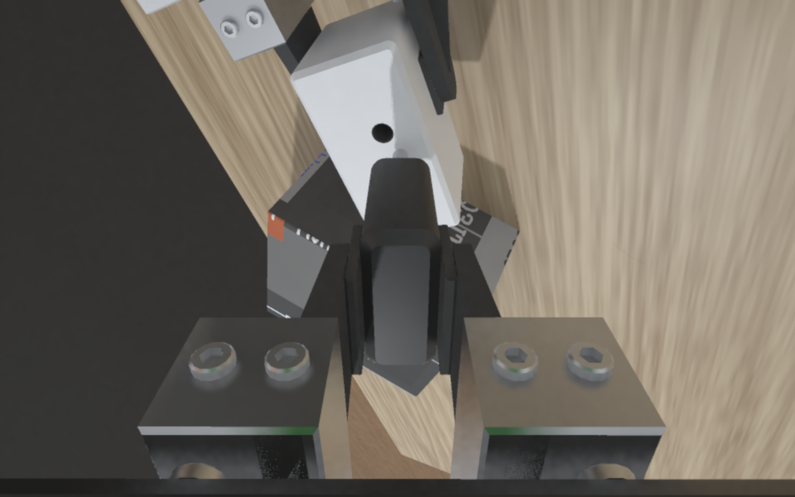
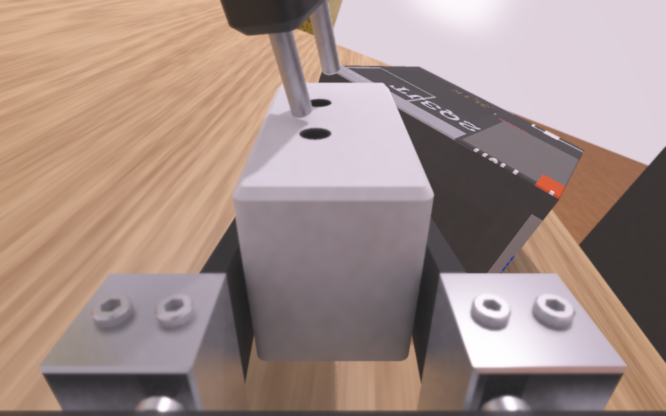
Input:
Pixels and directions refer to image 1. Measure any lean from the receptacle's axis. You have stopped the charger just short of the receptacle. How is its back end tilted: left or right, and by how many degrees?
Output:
Right, 5°

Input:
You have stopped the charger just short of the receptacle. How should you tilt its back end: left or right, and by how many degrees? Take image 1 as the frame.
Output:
Left, 5°

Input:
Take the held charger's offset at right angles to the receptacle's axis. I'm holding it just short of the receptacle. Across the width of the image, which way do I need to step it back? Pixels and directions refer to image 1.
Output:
To the left.

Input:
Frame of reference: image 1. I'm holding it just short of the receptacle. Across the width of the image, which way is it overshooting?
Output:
To the right.

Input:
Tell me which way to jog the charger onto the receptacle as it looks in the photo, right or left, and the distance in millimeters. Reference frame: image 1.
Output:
Left, 3.3 millimeters

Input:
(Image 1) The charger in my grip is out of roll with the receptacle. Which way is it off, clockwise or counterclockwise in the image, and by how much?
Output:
Clockwise, by 19°.

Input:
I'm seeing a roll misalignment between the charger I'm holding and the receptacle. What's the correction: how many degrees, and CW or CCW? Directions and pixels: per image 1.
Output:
19° CCW

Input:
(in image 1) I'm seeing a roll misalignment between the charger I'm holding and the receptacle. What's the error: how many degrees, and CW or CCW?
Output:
19° CW

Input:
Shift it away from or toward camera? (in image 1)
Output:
Toward

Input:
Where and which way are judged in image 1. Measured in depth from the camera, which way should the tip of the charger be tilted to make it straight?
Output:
Toward the camera
